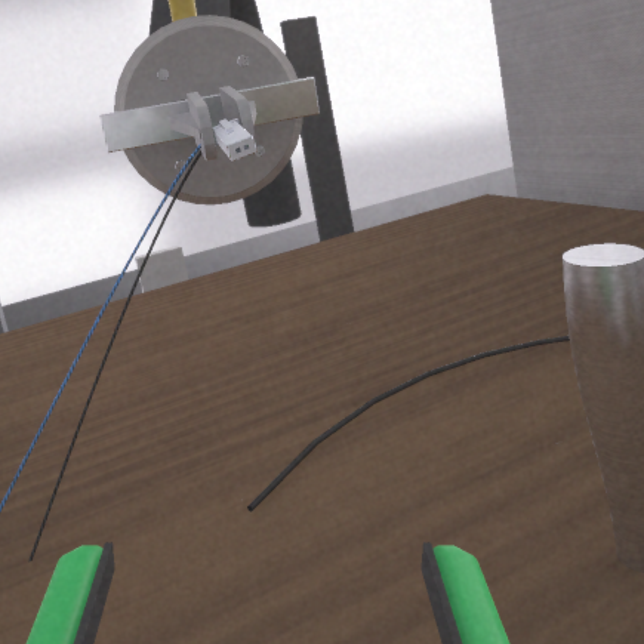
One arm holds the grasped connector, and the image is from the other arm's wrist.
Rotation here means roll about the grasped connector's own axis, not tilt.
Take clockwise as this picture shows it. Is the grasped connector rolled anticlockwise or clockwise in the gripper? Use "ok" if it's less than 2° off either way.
Anticlockwise
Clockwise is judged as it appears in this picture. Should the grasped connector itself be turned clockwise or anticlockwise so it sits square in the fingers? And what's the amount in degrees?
Clockwise, 9.6°
